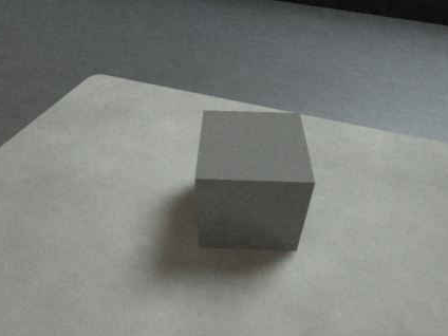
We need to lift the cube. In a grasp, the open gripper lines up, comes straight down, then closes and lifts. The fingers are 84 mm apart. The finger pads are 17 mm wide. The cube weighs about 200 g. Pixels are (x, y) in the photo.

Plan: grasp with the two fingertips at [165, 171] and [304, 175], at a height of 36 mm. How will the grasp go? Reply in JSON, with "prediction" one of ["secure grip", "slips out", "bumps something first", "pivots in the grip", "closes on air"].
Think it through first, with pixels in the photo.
Way in: clear.
The fingers overlap it by 24 mm from their tips.
Width at the pads: 60 mm
Once gripped, the pads press on it head-on.
Weight: about 200 g
Center of mass: [249, 179], 1 mm horizontally from the middle of where it's gripped
The pads can hold that.
Answer: {"prediction": "secure grip"}
